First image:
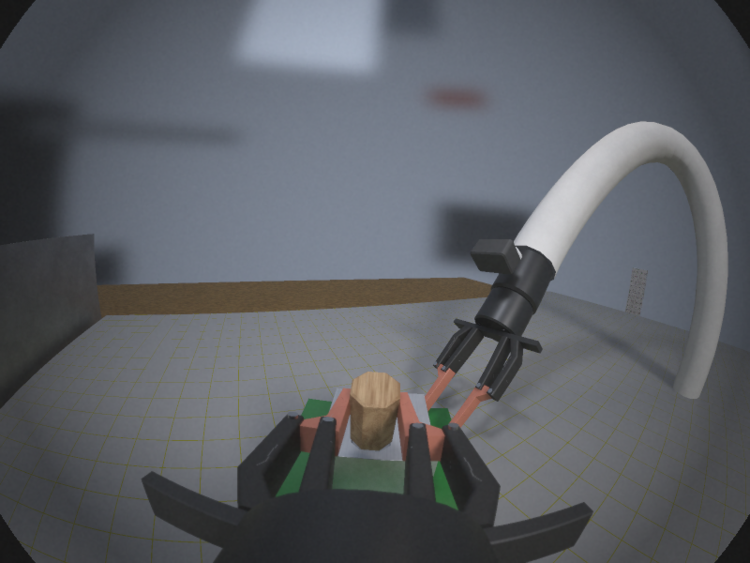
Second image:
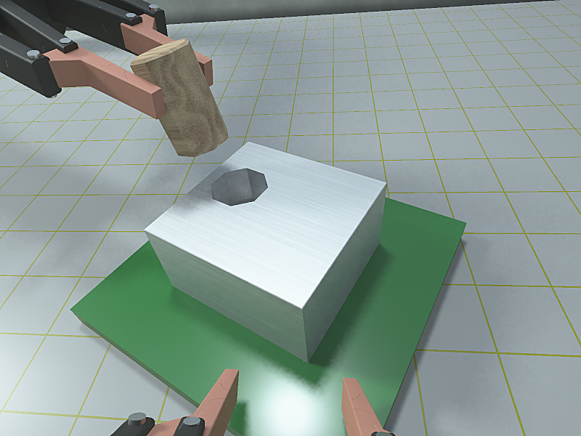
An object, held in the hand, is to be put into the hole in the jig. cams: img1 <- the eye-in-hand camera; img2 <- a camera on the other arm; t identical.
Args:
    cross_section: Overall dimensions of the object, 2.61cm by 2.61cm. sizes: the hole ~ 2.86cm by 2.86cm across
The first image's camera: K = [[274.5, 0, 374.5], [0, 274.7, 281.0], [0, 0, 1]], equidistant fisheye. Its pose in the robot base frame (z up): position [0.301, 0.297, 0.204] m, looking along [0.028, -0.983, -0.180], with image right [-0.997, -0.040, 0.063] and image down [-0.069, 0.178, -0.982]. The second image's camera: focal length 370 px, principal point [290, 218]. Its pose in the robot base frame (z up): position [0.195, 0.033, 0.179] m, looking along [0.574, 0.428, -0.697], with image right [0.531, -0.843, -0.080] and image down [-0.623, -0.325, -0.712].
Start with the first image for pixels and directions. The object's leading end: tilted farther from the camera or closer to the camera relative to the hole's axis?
Farther

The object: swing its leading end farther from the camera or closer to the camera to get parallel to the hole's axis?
Closer

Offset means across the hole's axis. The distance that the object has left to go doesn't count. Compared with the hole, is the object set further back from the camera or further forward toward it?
Further forward
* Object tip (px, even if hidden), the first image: [371, 434]
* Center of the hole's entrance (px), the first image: [371, 438]
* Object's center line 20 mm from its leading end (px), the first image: [373, 416]
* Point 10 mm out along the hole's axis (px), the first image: [372, 428]
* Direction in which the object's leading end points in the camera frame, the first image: [-0.06, 0.91, 0.42]
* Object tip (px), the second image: [204, 144]
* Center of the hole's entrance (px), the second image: [239, 186]
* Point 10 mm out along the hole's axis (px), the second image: [235, 170]
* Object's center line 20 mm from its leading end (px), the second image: [186, 106]
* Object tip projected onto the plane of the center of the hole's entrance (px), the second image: [213, 176]
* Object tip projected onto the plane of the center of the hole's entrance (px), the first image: [369, 455]
